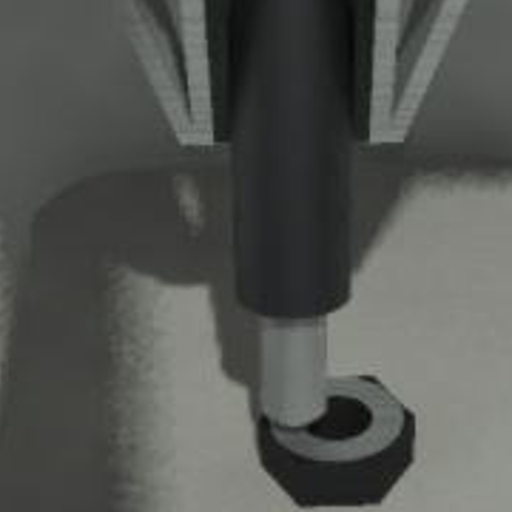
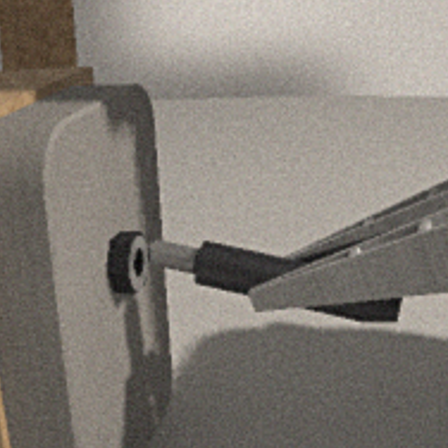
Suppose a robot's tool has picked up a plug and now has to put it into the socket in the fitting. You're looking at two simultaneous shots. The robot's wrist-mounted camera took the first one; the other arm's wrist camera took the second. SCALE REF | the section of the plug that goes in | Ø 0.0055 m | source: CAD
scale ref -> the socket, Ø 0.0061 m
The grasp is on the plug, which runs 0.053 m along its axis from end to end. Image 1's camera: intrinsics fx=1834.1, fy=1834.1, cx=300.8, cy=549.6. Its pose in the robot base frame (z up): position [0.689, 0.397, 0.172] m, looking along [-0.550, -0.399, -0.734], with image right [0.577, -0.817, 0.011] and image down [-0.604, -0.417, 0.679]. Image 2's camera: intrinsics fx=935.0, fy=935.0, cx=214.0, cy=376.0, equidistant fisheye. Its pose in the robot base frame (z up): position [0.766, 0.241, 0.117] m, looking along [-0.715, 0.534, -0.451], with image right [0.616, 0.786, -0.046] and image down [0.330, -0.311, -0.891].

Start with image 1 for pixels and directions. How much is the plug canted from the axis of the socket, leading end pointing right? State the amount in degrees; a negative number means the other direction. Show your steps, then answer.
Leading end at (294, 414)
30 mm back along its center line: (290, 58)
If it were straight, that would be at (281, 87)
The difference has a component of 9.7 px right
At about 13.74 px/mm, that's 9.7 / 13.74 = 0.7 mm
Its rear end leans asin(0.7 / 30) = 1° that way, so its leading end points left
=> -1
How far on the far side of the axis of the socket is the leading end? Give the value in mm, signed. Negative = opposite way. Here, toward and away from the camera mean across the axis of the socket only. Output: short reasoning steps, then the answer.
Image 1: leading end at (294, 414), socket at (336, 418)
Image 2: leading end at (150, 251), socket at (138, 262)
Let g be the gap along the axis, d the offset away from image 1's camera, and s the offset to the right in image 1
s ≈ -3.5 mm
In image 1 it looks 0.4 mm out along the axis: 0.78 g + 0.63 d + 0.01 s = 0.4
In image 2 it looks -2.5 mm across the axis (down is positive): 0.93 d + 0.36 s = -2.5
Solving: g = 1.6 mm, d = -1.3 mm
=> -1.3
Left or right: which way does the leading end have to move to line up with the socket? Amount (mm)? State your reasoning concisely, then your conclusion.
Leading end at (294, 414), socket at (336, 418)
Gap along the axis ≈ 1.6 mm
Pushed straight in, it lands at (295, 429)
Its miss has a component of 41.7 px left
Scale that way ≈ 11.95 px/mm
Offset = 41.7 / 11.95 = 3.5 mm
=> 3.5 mm right
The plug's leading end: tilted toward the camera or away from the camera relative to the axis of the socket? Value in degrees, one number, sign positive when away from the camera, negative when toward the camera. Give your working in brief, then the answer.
If it were straight, the plug would be seen about 51° from end-on
It's seen about 61° from end-on
Its rear end leans 61 - 51 = 10° away from the camera, so its leading end points toward the camera
=> -10
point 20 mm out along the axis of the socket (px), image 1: (332, 214)
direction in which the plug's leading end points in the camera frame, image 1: [0.01, 0.84, 0.55]
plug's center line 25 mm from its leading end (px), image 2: (267, 277)
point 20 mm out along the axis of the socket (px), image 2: (233, 267)
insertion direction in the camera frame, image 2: [-0.97, -0.08, 0.25]
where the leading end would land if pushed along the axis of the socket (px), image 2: (143, 251)
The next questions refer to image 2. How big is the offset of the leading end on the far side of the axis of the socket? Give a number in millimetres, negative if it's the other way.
2.8
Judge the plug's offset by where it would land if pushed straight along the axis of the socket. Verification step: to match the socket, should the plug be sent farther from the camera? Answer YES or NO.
NO
